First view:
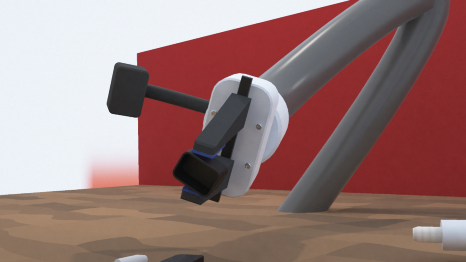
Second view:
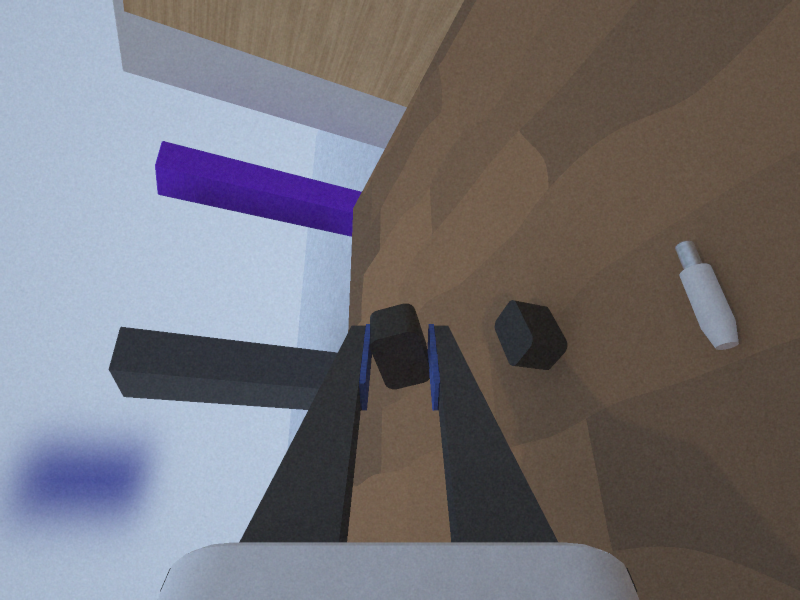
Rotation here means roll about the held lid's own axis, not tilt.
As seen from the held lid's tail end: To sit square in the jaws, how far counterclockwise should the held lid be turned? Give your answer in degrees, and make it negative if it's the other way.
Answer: -16
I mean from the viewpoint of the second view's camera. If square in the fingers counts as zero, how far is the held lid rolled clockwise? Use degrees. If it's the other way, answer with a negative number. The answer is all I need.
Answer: -16
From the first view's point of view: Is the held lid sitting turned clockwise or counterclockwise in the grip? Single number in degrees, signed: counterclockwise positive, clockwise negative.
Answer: -16
